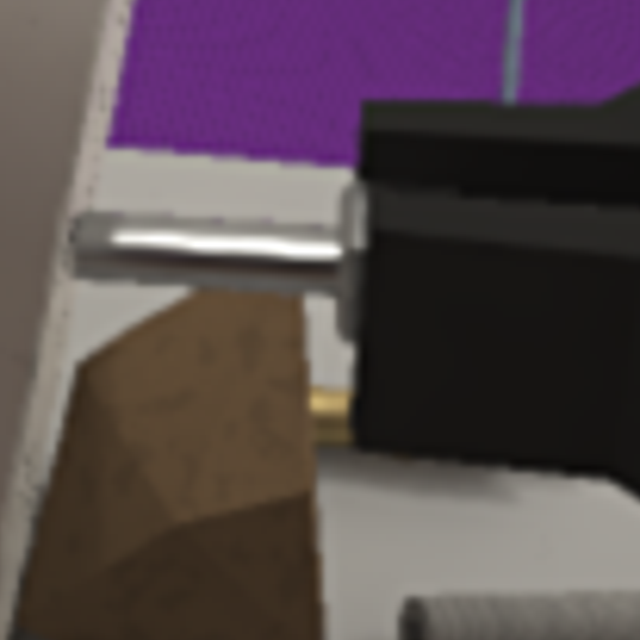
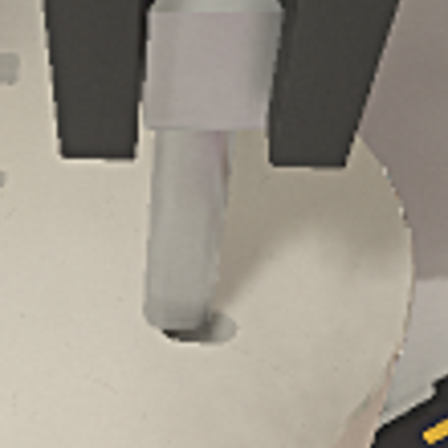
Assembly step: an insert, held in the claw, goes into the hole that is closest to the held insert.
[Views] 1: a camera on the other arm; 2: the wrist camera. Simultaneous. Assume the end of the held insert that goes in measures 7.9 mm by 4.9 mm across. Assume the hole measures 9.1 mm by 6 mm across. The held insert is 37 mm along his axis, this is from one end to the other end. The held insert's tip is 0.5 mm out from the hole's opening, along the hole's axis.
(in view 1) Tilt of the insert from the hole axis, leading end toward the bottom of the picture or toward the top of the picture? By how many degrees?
Down, 7.4°

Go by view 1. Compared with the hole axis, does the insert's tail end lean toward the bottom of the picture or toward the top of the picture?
Up

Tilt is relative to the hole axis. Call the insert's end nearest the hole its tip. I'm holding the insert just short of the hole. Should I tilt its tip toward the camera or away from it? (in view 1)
Toward the camera.

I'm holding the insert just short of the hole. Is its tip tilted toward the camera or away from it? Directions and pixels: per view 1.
Away from the camera.

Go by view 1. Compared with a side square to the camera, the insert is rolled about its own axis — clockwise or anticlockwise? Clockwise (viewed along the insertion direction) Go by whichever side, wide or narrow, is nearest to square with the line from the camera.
Anticlockwise

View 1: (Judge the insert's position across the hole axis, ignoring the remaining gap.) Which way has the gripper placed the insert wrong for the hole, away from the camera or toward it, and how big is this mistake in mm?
Away from the camera, 2.6 mm.
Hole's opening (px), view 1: x=67, y=247
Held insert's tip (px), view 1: x=74, y=244
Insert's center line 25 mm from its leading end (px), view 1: x=336, y=261
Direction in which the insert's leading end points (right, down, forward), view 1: [-0.99, -0.05, 0.09]
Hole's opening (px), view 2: x=198, y=326
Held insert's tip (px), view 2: x=177, y=315
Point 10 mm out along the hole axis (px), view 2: x=208, y=242
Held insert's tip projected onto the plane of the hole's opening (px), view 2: x=177, y=318
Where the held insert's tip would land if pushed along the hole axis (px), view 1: x=69, y=243
